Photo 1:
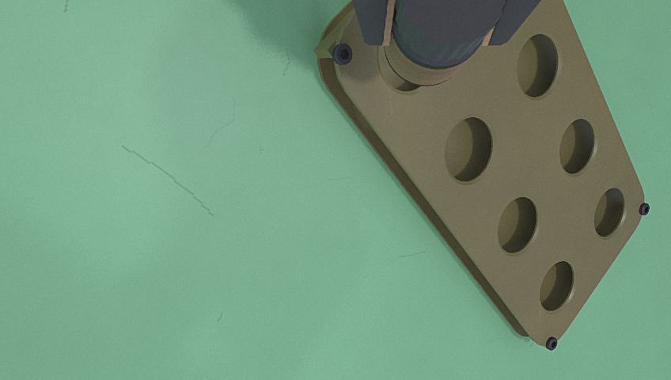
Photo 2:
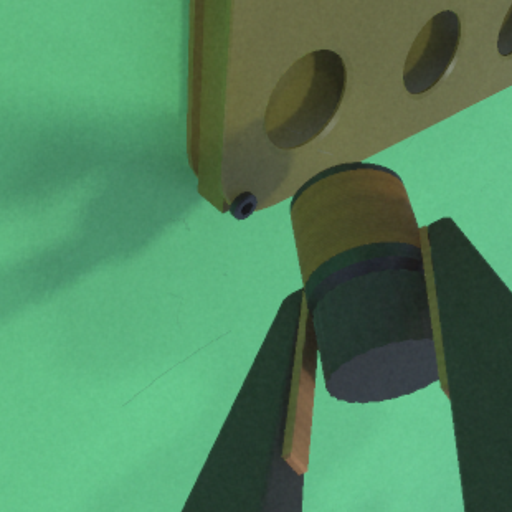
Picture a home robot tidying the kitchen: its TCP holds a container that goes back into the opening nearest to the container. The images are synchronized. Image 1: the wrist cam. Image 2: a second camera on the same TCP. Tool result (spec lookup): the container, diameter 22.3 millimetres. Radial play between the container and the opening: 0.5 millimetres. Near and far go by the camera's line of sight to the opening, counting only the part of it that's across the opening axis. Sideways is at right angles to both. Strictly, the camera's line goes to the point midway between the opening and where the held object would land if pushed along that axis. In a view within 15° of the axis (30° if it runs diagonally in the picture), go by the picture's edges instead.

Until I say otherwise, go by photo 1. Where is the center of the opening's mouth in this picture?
(410, 54)
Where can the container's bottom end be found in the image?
(424, 47)
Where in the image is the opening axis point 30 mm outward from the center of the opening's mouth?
(480, 51)
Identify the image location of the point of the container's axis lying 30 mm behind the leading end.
(447, 5)
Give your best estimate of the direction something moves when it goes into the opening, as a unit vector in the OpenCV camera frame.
[-0.51, -0.20, 0.84]
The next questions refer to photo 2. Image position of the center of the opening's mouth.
(310, 102)
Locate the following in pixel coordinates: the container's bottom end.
(345, 194)
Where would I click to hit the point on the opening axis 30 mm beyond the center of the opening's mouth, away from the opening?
(420, 173)
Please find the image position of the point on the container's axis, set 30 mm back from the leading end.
(383, 337)
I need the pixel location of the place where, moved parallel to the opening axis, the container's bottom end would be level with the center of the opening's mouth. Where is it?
(277, 144)
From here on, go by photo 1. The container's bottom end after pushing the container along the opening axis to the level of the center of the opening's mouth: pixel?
(381, 49)
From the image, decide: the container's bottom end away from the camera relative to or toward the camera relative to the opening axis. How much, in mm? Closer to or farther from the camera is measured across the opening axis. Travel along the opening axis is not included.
Toward, 11 mm
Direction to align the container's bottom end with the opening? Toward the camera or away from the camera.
Away
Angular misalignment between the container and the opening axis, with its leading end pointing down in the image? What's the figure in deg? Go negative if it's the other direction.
16.4
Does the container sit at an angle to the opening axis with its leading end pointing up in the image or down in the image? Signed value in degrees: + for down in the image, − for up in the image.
16.4
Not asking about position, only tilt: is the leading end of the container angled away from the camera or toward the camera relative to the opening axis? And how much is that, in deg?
Away, 30.2°
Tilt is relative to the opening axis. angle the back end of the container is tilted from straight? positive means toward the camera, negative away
+30.2°
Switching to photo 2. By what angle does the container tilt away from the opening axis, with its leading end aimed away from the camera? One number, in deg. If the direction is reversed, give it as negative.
17.7
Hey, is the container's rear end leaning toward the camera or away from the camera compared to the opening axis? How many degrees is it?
Toward, 17.7°
